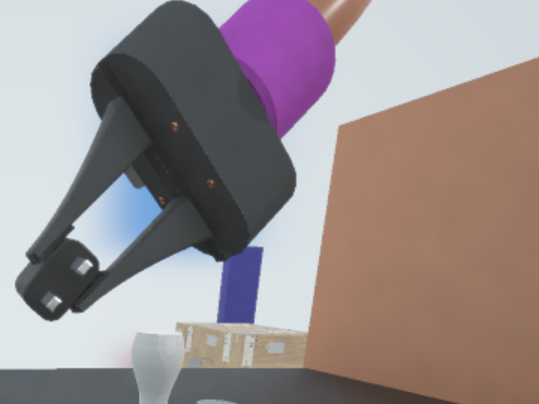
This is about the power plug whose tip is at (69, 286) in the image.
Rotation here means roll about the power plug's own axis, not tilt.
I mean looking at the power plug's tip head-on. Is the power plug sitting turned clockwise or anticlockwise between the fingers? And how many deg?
anticlockwise, 8°
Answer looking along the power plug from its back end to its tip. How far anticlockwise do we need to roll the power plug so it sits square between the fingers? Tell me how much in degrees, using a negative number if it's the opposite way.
8
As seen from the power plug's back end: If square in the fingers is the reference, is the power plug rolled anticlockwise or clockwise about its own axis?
clockwise
